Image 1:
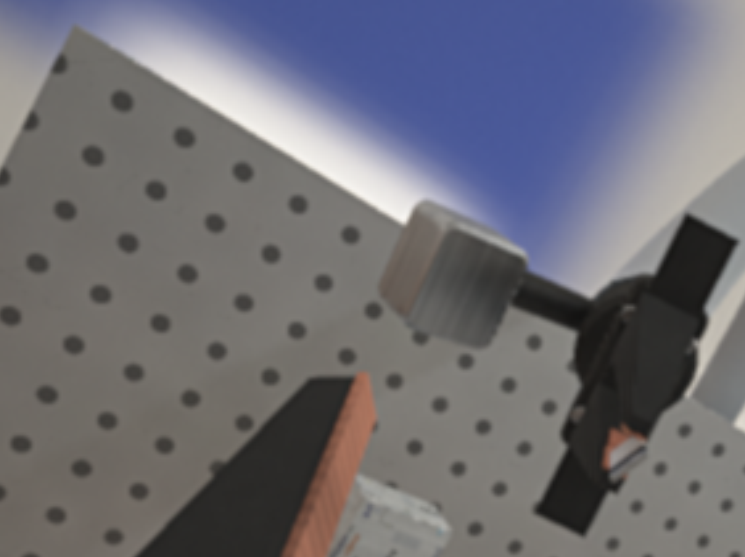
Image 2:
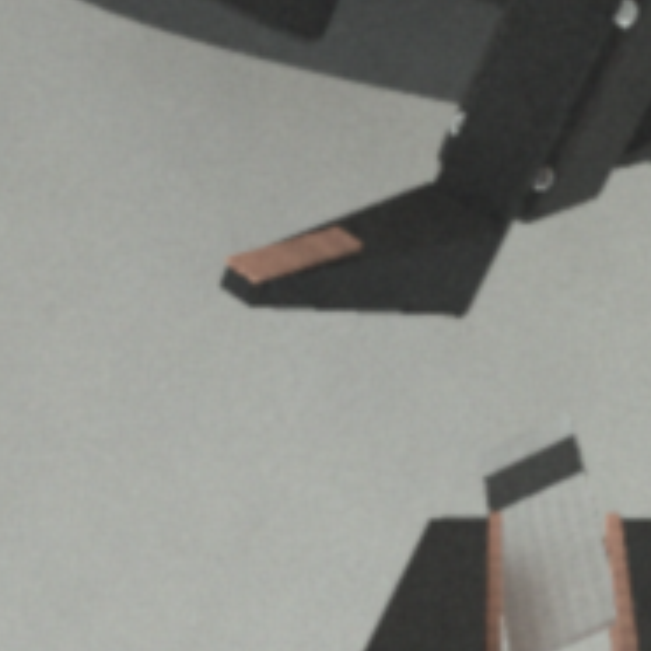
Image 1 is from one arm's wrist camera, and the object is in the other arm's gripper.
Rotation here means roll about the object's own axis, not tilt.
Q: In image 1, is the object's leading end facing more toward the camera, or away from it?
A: toward
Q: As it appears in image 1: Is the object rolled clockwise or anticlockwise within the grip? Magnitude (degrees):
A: clockwise, 26°
